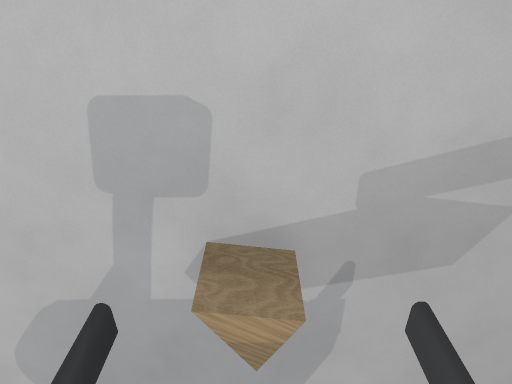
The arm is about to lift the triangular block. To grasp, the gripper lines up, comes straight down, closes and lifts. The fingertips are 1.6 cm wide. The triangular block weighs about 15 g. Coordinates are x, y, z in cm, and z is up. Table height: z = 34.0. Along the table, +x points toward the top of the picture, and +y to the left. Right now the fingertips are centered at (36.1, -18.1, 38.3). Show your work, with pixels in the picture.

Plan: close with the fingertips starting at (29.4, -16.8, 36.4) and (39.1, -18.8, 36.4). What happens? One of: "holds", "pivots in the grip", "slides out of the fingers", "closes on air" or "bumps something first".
Open fingertips: (231, 382) and (280, 212)
Their height above the table: 2.4 cm
Way in: clear.
The fingers overlap it by 1.6 cm from their tips.
Width at the pads: 3.0 cm
Once gripped, the pads press on it about 5° from head-on.
Weight: about 15 g
Center of mass: (252, 295), 0.4 cm horizontally from the middle of where it's gripped
The pads can hold that.
Answer: holds
